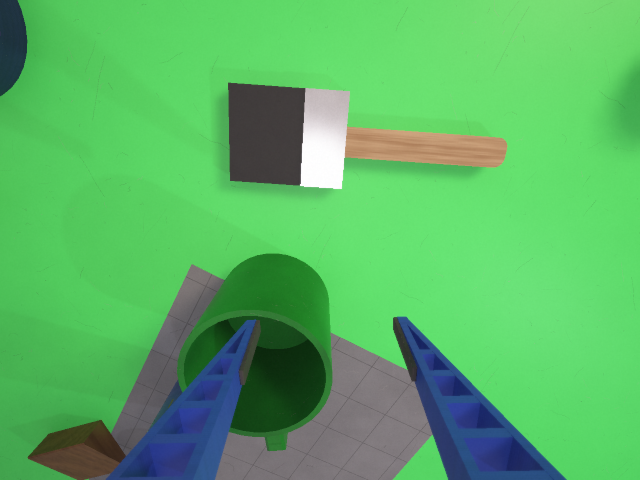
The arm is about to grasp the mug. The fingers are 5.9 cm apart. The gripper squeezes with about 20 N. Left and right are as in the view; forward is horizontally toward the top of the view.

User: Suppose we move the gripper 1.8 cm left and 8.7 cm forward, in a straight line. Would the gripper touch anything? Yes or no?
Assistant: No

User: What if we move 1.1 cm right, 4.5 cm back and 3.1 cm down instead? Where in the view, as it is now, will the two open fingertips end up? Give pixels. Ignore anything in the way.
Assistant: [292, 362] and [394, 360]

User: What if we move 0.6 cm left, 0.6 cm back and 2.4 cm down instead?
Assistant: [256, 309] and [370, 306]

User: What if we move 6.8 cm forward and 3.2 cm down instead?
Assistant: [264, 163] and [388, 160]

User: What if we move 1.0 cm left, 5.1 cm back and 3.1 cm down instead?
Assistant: [257, 371] and [358, 369]
